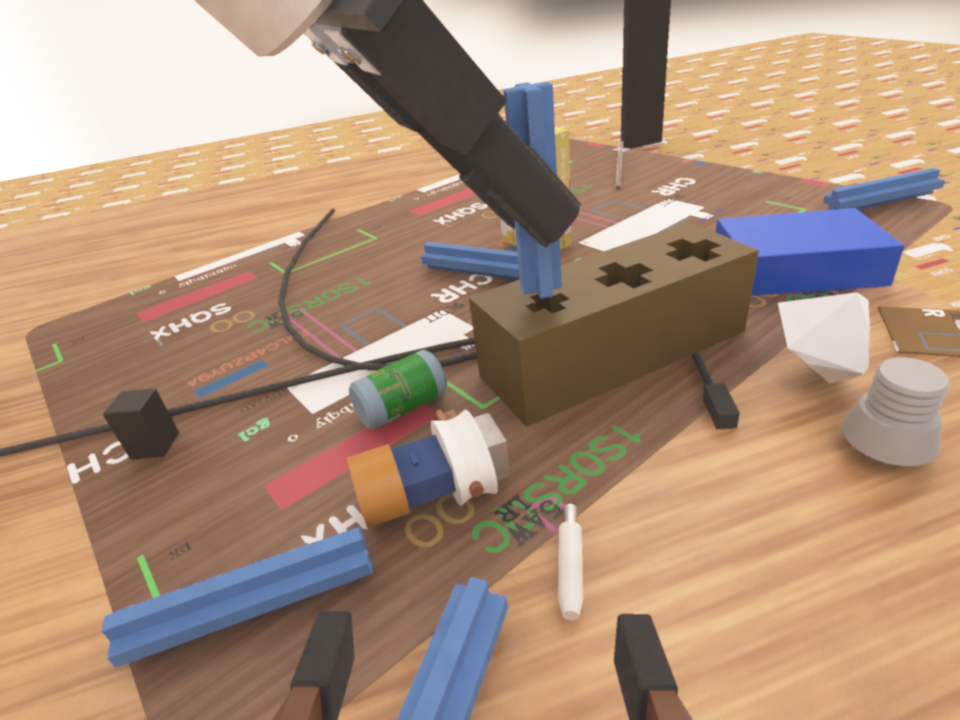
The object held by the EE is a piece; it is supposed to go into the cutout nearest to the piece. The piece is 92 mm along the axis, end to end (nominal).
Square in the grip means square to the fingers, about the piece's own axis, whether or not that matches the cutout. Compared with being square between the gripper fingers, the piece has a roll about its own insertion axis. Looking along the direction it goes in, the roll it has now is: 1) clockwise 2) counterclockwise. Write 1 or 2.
1
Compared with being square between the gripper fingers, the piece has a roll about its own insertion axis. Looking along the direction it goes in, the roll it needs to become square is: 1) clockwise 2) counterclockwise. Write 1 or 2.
2
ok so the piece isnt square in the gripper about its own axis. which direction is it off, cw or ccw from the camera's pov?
cw
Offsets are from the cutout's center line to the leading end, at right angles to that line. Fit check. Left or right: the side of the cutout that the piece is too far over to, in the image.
Left
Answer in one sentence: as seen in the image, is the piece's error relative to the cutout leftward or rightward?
Its error is leftward.
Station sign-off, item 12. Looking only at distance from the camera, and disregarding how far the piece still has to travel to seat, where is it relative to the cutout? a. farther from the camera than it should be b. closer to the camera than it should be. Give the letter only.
a
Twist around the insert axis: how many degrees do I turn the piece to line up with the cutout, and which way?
15°, counterclockwise
